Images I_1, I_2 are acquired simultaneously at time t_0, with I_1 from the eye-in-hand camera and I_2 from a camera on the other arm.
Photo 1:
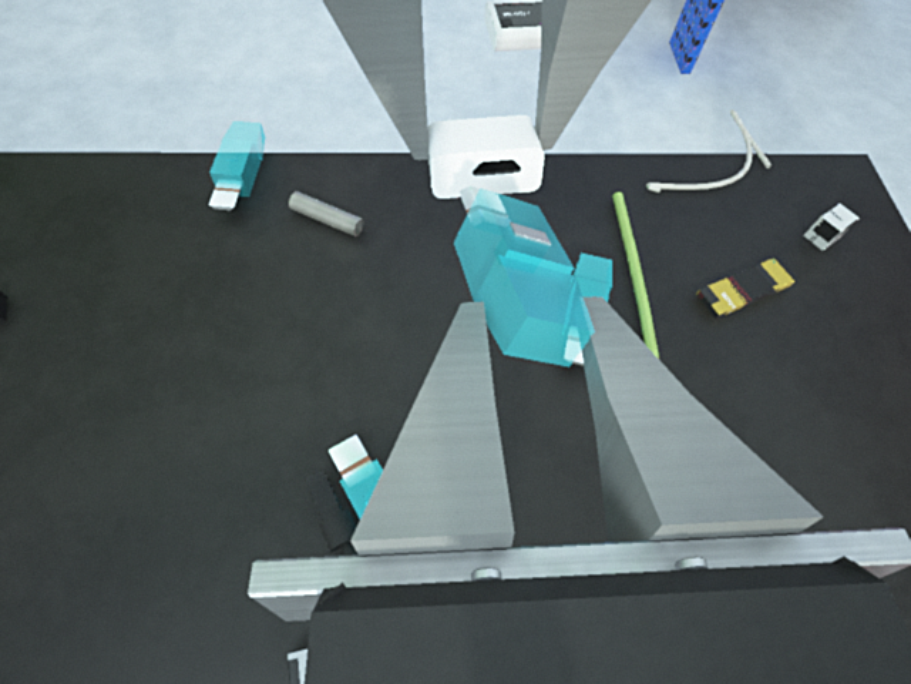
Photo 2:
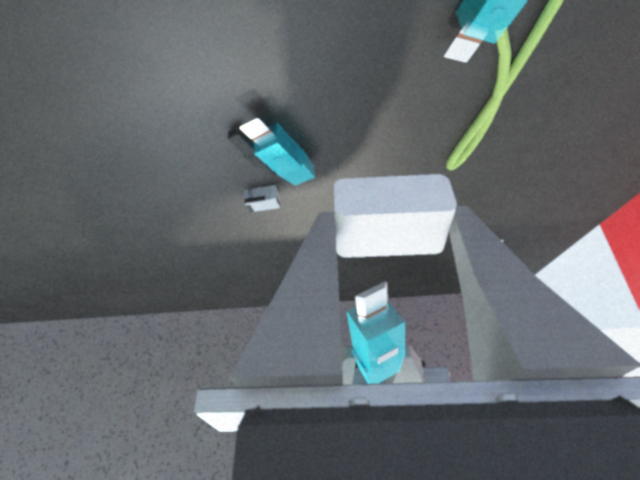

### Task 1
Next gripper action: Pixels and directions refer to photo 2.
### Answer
Swing the gripped piece's tail end 7 degrees left and 5 degrees to the far side, pivoting on its tip. Roll it 26 degrees counterclockwise, as seen from its tail end. Move the gripped piece 7 mm right and 9 mm to the far side. Then slide it straight in.
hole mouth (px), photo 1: (497, 167)
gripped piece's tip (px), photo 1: (481, 193)
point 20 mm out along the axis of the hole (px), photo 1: (505, 200)
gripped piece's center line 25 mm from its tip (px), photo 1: (500, 234)
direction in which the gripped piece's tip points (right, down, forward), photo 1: [-0.19, -0.68, 0.71]
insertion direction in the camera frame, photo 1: [-0.10, -0.76, 0.64]
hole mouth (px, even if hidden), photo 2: (397, 240)
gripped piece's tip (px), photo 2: (372, 290)
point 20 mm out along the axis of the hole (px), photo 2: (393, 270)
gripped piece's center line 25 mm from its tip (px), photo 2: (375, 323)
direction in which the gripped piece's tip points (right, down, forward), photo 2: [-0.15, -0.71, -0.69]
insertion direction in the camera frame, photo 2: [-0.05, -0.63, -0.77]
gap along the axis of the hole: 25 mm
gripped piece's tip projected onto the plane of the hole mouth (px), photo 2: (376, 256)
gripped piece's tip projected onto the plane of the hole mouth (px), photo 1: (472, 152)

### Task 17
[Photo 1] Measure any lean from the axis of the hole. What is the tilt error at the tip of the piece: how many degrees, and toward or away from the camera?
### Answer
5° away from the camera

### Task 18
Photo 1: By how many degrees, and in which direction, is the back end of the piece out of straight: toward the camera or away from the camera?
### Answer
5°, toward the camera

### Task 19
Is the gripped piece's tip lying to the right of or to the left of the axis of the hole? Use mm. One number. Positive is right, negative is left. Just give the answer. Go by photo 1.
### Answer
-7
